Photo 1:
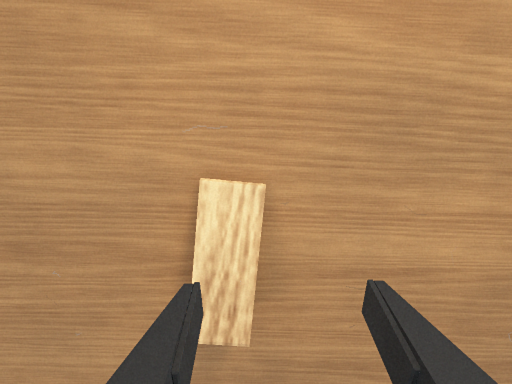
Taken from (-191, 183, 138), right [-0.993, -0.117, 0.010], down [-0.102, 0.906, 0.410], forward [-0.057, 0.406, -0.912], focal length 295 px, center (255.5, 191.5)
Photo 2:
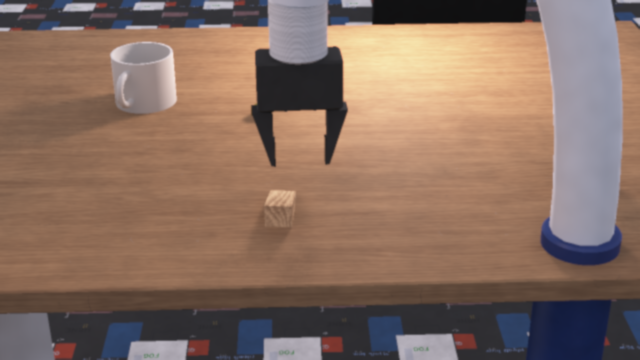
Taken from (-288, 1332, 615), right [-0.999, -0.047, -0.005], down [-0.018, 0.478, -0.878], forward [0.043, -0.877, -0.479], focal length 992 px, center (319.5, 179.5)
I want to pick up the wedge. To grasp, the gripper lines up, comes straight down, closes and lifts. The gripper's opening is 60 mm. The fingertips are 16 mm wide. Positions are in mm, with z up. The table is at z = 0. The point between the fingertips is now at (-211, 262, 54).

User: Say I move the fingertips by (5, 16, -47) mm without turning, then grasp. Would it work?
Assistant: No.

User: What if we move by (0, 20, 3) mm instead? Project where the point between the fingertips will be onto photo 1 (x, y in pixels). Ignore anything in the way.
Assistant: (276, 341)

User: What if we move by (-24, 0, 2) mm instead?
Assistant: (347, 306)

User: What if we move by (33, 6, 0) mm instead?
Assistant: (194, 302)

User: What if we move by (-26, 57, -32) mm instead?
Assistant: (308, 337)

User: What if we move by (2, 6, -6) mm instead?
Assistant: (272, 297)

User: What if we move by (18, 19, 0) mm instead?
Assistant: (229, 330)

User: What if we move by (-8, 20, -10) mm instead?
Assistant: (292, 316)
